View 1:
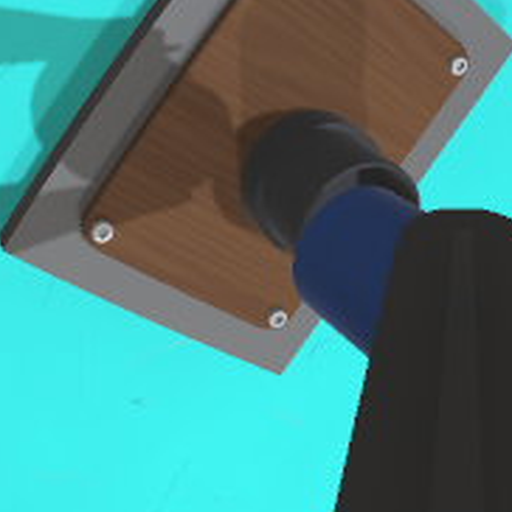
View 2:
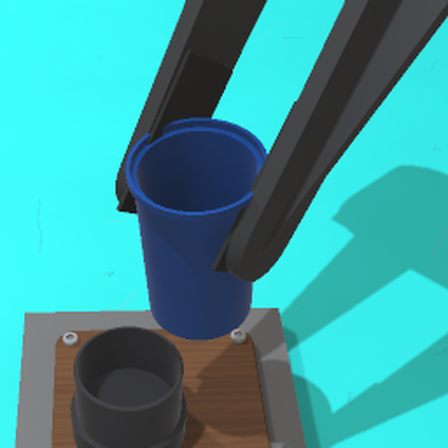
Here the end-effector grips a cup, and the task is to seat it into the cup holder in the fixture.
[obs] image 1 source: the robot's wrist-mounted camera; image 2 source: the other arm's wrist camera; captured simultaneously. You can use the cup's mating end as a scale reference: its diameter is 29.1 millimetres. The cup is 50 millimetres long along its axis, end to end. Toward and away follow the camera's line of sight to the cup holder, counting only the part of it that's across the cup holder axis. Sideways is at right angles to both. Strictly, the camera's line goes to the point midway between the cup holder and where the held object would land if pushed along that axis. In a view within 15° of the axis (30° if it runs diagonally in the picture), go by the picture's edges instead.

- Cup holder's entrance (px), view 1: x=362, y=226
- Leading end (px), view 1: x=352, y=251
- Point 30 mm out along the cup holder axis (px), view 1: x=431, y=285
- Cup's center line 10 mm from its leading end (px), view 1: x=382, y=272
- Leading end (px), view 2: x=200, y=299
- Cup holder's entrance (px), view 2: x=128, y=366
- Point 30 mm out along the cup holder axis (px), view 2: x=128, y=297
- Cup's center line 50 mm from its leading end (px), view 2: x=196, y=164
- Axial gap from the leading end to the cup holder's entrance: 25.8 mm
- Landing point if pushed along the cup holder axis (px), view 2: x=194, y=358
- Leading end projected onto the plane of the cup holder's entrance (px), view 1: x=297, y=199
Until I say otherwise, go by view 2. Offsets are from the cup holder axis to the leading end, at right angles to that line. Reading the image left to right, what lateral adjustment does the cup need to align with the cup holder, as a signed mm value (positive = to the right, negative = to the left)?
-20.3 mm
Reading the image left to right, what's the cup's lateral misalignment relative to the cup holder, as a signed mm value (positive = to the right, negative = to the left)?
+20.3 mm
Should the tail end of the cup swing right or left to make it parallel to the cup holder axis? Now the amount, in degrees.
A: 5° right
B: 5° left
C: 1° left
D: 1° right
A
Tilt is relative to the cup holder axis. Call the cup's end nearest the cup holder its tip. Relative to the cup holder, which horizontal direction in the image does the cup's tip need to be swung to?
Left
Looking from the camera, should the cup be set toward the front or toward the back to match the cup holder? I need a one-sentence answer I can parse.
It should be set toward the front.
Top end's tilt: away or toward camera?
toward
